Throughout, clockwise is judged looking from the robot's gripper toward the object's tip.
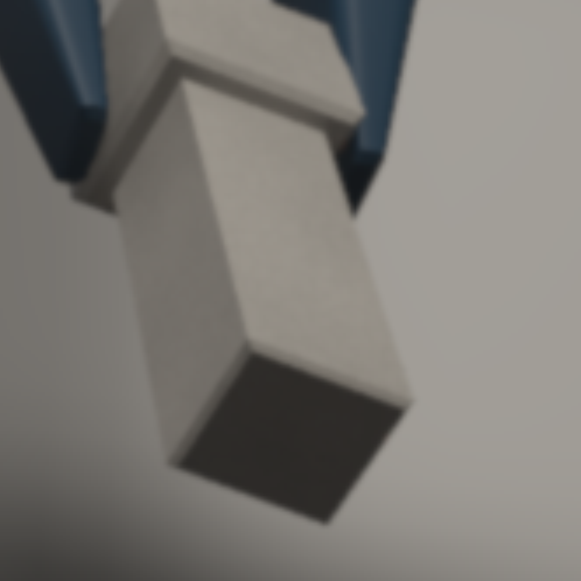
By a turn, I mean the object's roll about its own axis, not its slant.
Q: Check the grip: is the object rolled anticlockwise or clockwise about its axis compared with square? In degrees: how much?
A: 13 deg anticlockwise

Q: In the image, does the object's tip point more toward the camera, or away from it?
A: toward
